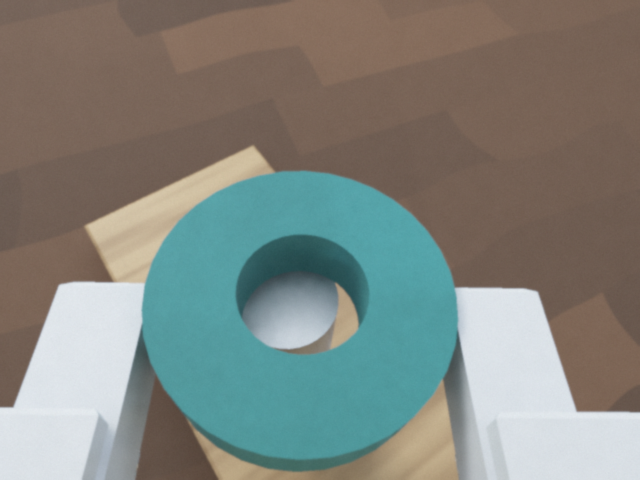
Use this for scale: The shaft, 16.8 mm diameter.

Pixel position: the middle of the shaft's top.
[287, 298]
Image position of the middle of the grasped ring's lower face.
[300, 322]
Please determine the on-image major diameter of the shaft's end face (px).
103 px
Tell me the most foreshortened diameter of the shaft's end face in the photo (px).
94 px
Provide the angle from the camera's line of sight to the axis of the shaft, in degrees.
23.9°
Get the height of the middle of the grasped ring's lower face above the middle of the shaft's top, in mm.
1.1 mm
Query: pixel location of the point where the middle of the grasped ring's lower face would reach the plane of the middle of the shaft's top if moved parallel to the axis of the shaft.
[300, 324]
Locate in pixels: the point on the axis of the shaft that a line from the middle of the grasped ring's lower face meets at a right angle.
[287, 295]
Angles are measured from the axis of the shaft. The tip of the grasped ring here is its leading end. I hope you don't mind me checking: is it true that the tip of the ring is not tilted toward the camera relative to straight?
No
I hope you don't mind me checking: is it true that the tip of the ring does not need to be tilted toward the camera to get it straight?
Yes
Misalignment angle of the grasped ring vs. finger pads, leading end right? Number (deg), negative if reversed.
-1.7
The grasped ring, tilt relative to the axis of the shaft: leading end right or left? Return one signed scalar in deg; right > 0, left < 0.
-1.8
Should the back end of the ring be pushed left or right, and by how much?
Left, 1.8°
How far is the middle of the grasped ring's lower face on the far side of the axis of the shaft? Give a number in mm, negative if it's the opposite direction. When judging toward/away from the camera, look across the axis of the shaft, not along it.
-4.5
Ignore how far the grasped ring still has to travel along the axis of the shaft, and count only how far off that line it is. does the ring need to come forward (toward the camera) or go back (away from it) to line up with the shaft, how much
back, 4.5 mm
